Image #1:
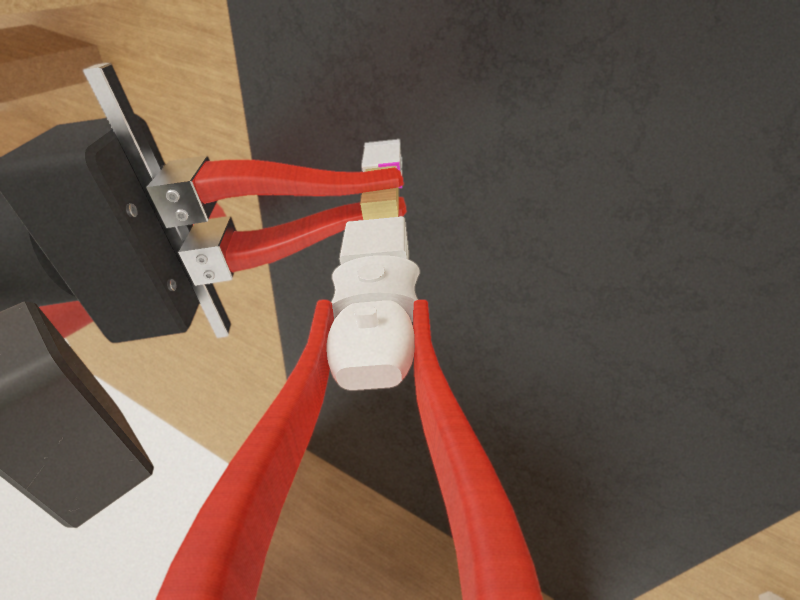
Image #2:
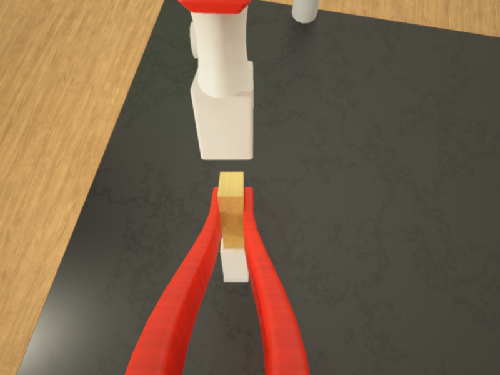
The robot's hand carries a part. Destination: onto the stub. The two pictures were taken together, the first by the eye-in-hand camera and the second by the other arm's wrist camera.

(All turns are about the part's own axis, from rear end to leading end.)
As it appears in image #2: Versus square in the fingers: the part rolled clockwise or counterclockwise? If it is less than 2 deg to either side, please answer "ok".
counterclockwise
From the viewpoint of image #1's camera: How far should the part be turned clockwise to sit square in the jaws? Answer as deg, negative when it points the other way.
5.8
